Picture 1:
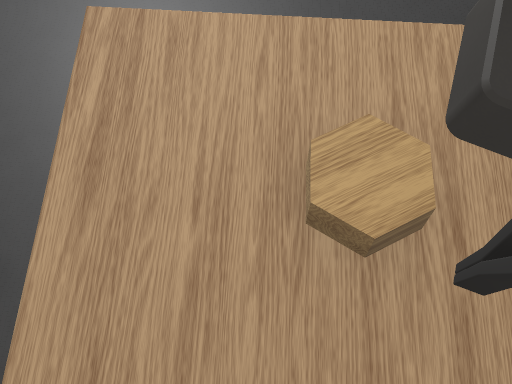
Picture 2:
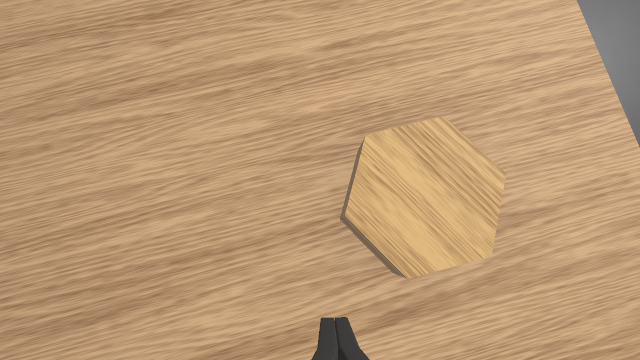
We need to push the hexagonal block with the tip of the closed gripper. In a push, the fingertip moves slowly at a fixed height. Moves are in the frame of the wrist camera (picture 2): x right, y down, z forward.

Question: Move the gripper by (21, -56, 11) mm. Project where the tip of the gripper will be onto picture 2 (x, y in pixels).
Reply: (375, 217)

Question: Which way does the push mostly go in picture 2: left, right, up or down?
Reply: up

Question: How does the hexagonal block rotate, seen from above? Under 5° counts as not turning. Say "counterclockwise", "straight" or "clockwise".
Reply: clockwise

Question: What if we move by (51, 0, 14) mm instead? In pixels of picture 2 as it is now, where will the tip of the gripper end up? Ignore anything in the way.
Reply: (430, 324)

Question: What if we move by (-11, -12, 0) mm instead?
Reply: (311, 313)

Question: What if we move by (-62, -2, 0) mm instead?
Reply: (204, 333)

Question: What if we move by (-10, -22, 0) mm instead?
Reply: (312, 291)

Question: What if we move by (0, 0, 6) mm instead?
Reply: (333, 332)
